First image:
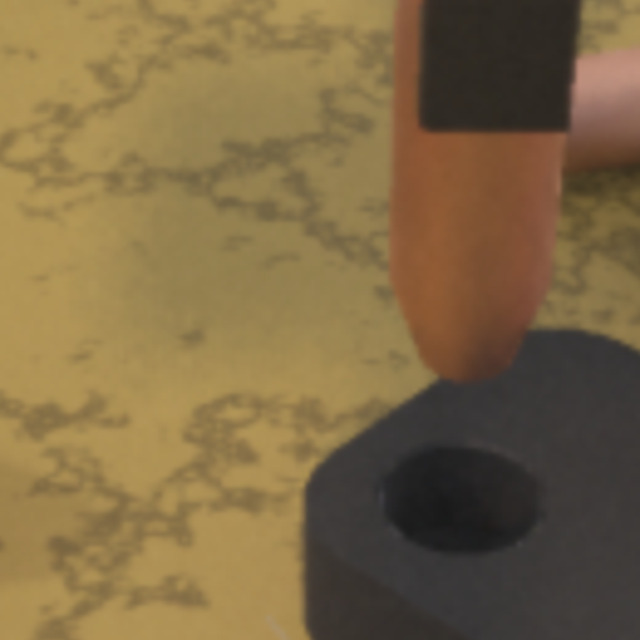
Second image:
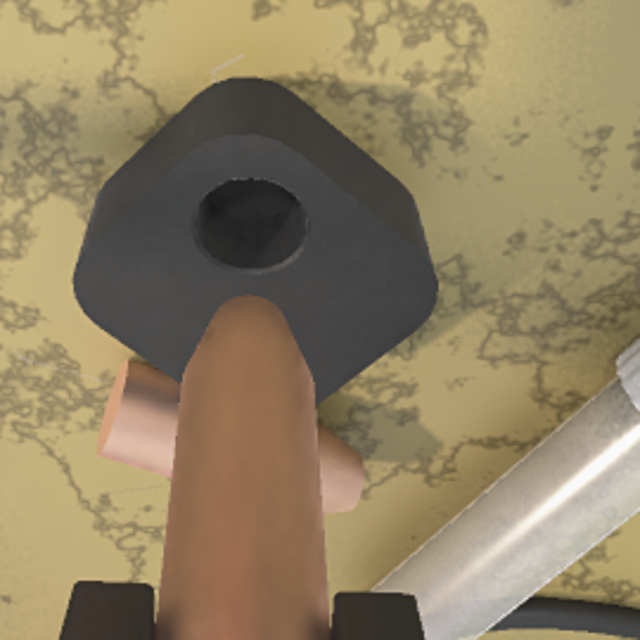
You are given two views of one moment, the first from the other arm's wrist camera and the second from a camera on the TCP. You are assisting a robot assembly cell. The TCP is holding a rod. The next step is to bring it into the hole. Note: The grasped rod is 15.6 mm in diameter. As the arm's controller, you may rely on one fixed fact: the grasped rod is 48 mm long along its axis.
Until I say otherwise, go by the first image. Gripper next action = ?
It's lined up and straight, so guide it straight in.
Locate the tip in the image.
[465, 352]
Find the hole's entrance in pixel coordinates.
[461, 495]
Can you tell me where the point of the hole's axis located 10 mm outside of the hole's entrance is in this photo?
[466, 420]
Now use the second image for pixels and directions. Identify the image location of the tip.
[249, 323]
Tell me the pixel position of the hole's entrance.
[250, 227]
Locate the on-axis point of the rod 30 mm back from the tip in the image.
[244, 583]
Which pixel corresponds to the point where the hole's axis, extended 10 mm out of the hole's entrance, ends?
[249, 277]
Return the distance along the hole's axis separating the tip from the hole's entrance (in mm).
18.4 mm
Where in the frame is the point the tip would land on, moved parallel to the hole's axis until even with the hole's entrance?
[250, 224]
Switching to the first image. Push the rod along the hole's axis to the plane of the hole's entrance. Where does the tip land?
[457, 495]
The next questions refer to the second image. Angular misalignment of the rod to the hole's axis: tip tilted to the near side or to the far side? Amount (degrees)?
0°
